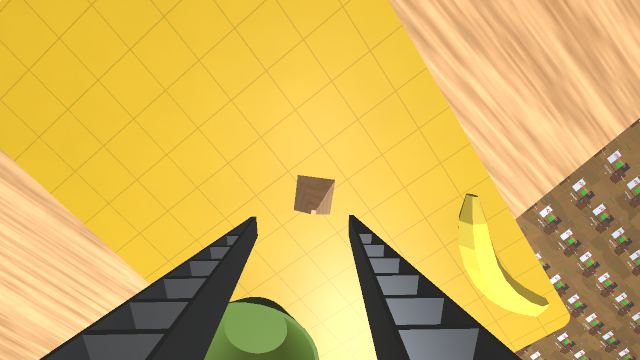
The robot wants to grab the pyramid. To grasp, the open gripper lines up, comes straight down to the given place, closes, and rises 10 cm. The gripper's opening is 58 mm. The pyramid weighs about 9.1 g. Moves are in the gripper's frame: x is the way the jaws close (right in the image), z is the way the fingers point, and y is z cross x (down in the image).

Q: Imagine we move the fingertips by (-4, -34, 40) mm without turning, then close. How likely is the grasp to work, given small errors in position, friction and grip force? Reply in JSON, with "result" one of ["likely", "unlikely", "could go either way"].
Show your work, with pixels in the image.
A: Open fingertips: (260, 161) and (337, 160)
Their height above the table: 20 mm
Way in: clear.
Between the pads: nothing. They close 18 mm to the side of it.
Answer: {"result": "unlikely"}

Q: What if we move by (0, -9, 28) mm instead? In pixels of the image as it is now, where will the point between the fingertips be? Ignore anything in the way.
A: (304, 197)

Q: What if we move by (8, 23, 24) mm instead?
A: (315, 239)

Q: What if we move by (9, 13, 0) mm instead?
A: (316, 243)

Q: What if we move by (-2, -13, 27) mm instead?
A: (301, 193)

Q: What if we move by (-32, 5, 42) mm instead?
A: (266, 208)

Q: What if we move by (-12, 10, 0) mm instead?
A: (284, 240)

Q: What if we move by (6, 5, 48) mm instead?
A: (313, 206)

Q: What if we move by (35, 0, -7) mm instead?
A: (360, 230)
